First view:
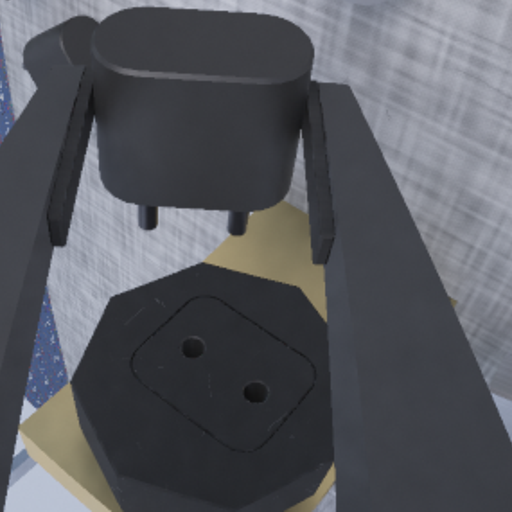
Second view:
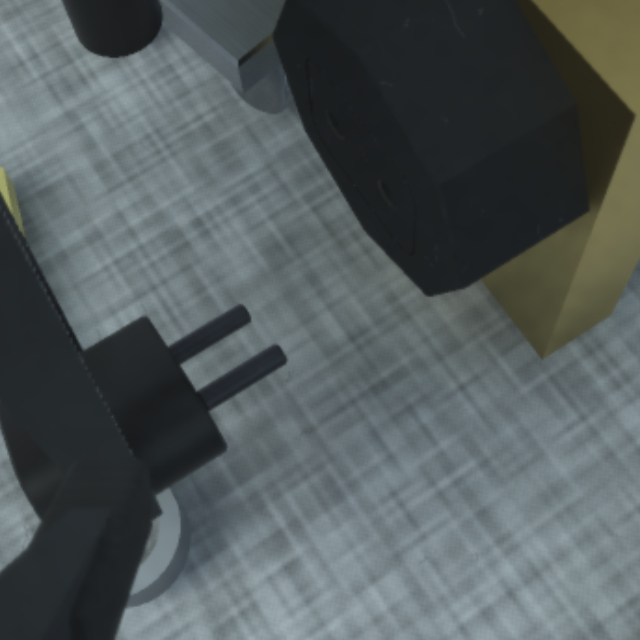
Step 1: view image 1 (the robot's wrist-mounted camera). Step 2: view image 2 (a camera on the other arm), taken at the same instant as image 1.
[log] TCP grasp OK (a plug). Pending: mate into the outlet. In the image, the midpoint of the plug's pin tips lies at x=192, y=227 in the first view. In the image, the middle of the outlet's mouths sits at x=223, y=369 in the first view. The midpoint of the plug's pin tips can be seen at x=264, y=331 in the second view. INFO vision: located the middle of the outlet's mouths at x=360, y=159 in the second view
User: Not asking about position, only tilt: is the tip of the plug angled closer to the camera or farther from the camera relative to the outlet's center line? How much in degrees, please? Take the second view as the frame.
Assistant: 0 deg
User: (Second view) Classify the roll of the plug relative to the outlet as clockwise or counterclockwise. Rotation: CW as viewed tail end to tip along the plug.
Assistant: counterclockwise
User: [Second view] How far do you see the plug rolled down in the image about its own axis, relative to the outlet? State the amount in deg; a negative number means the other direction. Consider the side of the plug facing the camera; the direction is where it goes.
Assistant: -37
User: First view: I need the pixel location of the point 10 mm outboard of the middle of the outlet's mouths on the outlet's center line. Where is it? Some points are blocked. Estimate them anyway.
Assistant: x=227, y=349
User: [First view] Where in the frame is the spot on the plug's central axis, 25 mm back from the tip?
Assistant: x=197, y=145
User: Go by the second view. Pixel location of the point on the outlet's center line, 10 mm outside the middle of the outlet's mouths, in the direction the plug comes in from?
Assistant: x=317, y=184
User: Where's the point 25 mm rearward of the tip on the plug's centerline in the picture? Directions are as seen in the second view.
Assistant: x=149, y=400
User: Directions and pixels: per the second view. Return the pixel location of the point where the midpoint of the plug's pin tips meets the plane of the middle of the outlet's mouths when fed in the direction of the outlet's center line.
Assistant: x=410, y=243
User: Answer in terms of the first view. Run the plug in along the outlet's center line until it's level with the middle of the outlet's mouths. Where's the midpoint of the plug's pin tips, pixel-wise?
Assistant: x=186, y=309
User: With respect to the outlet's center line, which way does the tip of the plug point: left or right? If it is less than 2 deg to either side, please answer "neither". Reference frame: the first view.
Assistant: neither
